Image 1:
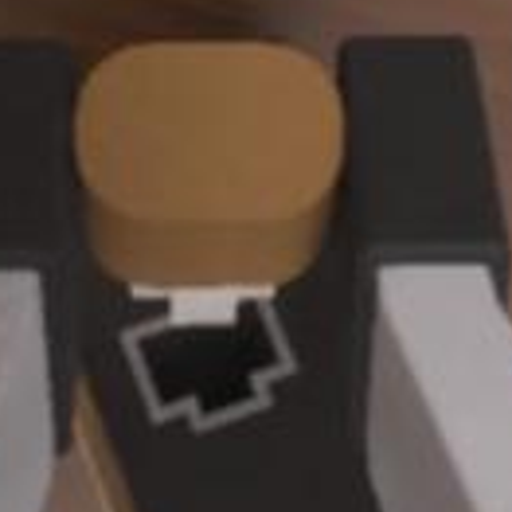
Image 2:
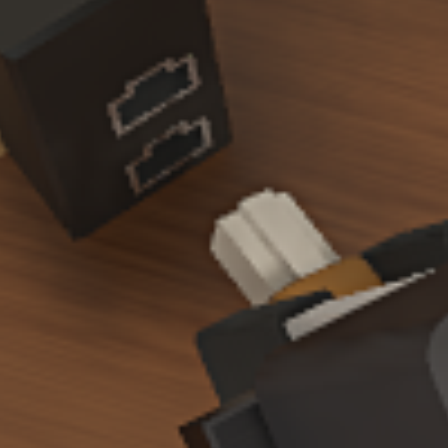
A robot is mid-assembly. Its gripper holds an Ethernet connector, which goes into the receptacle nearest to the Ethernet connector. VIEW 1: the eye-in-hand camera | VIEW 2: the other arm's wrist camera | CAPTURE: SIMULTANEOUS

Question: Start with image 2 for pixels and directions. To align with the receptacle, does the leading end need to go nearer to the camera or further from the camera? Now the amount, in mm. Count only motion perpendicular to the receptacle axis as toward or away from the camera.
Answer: Nearer, 1.7 mm
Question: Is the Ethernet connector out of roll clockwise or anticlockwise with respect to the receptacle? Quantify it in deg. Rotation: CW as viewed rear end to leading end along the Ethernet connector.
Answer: Clockwise, 20 degrees
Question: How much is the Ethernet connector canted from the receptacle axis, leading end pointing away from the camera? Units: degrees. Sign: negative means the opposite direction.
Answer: 2
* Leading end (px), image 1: (202, 259)
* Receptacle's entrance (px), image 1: (208, 351)
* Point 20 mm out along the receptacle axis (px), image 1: (207, 291)
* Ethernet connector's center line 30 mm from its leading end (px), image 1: (208, 145)
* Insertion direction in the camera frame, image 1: [0.01, 0.33, 0.94]
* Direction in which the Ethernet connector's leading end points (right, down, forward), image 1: [-0.01, 0.30, 0.95]
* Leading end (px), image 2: (246, 219)
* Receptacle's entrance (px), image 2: (154, 95)
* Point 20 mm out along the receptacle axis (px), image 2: (233, 195)
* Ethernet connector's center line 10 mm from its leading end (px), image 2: (287, 270)
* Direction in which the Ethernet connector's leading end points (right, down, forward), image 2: [-0.59, -0.71, 0.38]
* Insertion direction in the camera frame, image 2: [-0.60, -0.72, 0.34]
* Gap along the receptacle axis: 23.5 mm
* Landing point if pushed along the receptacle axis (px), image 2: (154, 101)
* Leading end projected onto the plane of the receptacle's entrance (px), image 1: (203, 334)
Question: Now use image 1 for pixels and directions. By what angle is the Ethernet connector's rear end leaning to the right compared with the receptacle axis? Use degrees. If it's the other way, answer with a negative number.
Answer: 1
